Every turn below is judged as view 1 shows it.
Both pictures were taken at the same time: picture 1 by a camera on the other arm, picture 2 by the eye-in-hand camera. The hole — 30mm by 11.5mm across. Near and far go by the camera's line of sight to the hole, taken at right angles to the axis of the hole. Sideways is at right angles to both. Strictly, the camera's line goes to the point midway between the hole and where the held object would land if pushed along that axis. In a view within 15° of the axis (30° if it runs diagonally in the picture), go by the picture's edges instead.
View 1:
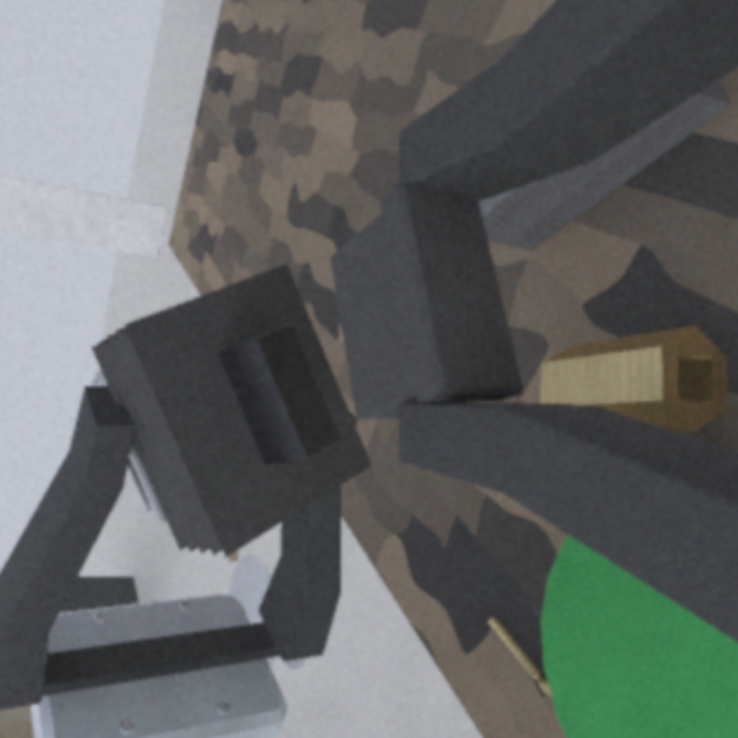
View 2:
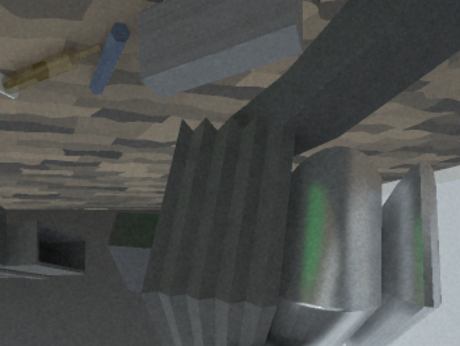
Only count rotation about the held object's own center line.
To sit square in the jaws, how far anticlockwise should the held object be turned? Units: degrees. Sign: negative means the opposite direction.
-23
